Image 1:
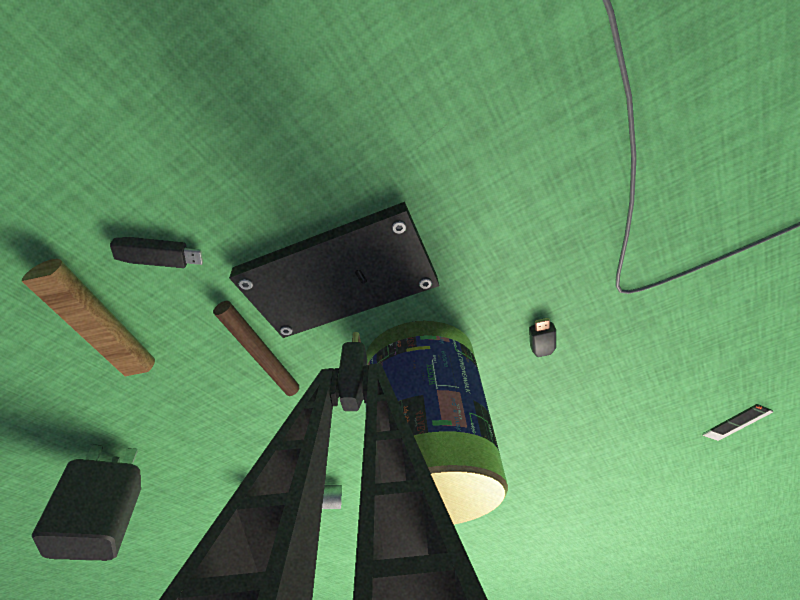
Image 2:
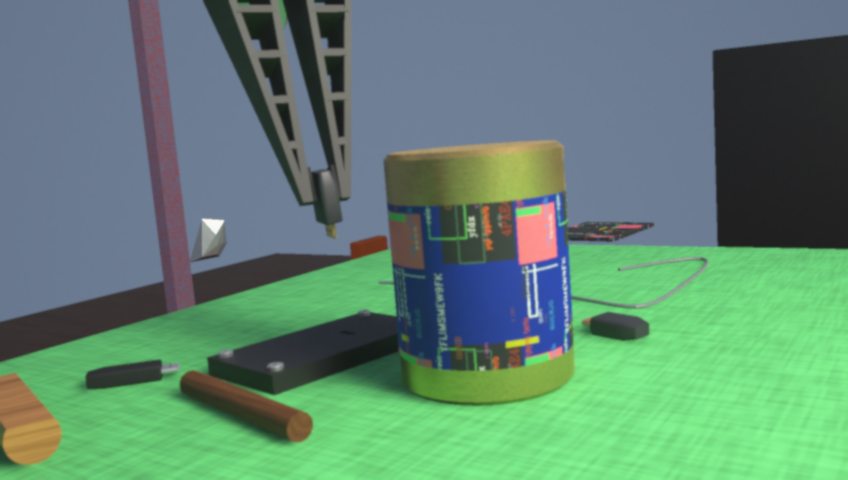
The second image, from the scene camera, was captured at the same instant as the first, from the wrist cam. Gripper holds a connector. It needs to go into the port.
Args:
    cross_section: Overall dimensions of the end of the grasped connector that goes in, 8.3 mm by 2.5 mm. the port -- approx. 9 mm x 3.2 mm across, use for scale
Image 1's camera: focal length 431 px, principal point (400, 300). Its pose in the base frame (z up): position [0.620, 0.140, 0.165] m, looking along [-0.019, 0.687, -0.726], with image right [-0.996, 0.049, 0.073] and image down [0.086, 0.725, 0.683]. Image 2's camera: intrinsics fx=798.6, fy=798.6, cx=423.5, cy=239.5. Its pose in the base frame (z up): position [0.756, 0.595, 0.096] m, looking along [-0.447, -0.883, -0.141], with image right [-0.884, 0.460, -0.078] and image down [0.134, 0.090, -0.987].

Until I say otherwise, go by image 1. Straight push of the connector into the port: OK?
No. Swing the connector's back end 5 deg right and 4 deg closer to the camera, pivoting on its tip. Roll it 18 deg counterclockwise, as seen from its back end. Shift the connector 2 mm right and 4 mm farther from the camera. Then slide it straight in.

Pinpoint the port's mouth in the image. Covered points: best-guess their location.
(361, 276)

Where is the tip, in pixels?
(357, 338)

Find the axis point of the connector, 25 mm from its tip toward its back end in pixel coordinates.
(350, 393)

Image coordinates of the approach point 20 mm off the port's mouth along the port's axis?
(361, 305)

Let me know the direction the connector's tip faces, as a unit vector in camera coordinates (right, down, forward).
[0.02, -0.73, 0.68]

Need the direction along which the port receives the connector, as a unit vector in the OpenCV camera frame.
[-0.07, -0.68, 0.73]

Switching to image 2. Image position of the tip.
(332, 236)

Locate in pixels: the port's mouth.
(347, 332)

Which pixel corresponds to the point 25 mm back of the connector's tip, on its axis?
(322, 181)

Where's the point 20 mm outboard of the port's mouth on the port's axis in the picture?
(343, 288)

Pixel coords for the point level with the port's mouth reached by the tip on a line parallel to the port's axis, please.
(341, 331)

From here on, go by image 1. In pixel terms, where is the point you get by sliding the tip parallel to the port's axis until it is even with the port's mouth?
(357, 269)
